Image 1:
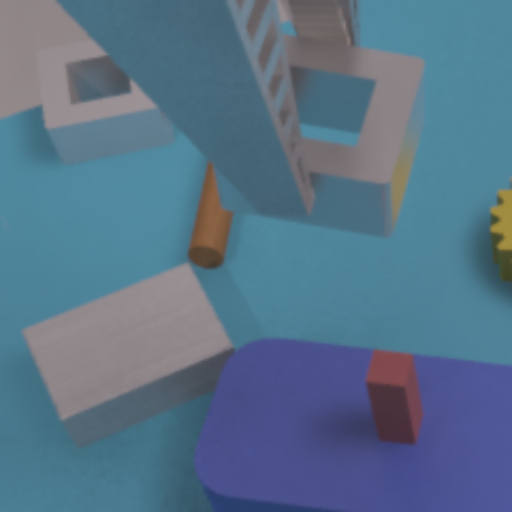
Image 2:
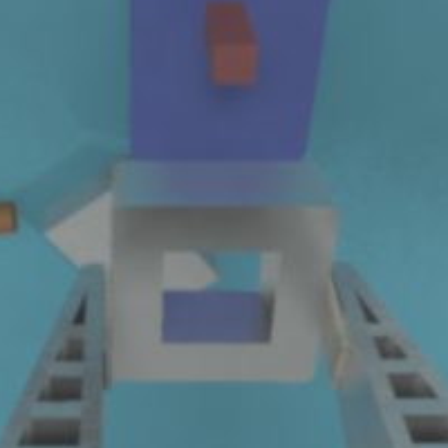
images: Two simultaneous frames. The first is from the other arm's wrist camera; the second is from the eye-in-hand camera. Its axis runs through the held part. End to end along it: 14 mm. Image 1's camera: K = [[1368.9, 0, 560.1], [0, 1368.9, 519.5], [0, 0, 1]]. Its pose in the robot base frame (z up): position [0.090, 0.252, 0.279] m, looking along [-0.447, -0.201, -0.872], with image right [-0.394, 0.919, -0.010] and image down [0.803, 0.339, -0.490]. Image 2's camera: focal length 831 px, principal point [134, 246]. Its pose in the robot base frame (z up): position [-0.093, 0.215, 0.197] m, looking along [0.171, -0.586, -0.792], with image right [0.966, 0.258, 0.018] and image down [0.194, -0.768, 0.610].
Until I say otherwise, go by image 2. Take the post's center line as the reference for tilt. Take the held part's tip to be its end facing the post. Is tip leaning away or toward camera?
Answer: away
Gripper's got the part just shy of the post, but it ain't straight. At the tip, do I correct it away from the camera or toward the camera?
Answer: Toward
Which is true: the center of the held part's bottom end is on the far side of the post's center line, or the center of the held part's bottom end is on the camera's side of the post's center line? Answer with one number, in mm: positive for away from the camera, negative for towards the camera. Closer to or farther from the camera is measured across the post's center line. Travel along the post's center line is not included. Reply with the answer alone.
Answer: 5.3
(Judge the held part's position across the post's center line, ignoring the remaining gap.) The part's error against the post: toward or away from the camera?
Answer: Away
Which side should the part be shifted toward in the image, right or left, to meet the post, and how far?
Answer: Right, 10.4 mm
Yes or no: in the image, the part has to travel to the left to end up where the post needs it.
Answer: No
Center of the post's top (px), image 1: [389, 367]
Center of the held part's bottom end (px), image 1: [325, 161]
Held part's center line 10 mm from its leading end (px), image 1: [322, 121]
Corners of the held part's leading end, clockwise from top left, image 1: [264, 87], [426, 116], [391, 240], [218, 210]
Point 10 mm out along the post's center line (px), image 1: [383, 339]
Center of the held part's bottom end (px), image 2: [211, 248]
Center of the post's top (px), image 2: [234, 64]
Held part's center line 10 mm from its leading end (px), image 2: [216, 284]
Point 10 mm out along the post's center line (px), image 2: [240, 87]
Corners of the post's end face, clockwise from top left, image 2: [215, 45], [257, 45], [253, 83], [212, 83]
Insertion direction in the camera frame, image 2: [-0.02, -0.61, 0.79]
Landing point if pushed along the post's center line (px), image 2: [189, 98]
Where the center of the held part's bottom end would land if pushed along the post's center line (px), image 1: [363, 330]
